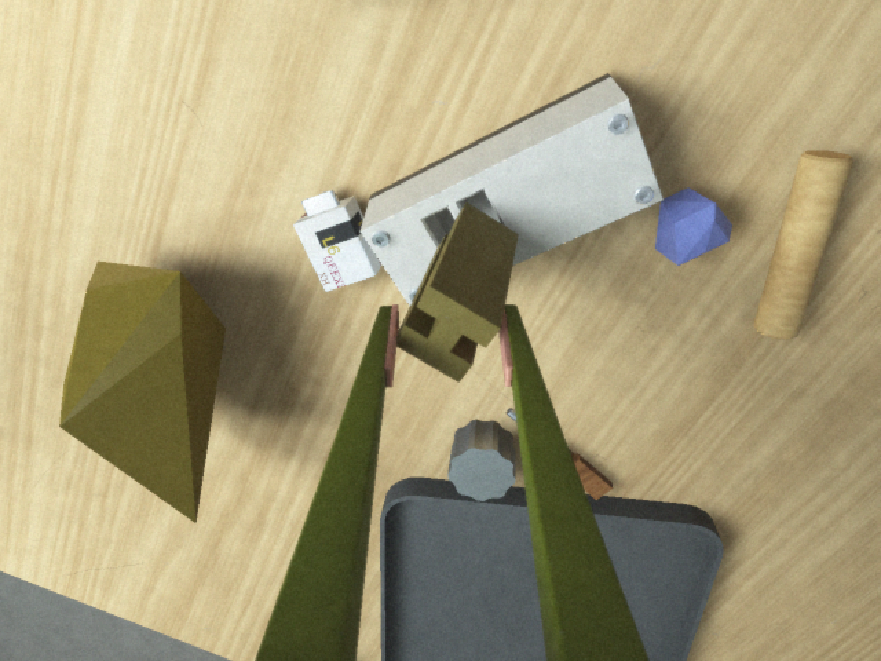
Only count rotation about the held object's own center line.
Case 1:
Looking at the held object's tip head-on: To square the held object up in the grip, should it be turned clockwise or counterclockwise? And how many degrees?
clockwise, 31 degrees

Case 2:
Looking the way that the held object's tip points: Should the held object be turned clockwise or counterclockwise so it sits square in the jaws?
counterclockwise

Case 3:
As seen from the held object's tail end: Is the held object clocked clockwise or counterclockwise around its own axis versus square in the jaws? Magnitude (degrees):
clockwise, 31 degrees

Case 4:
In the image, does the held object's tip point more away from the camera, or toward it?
away

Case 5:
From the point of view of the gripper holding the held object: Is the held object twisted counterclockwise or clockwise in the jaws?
clockwise
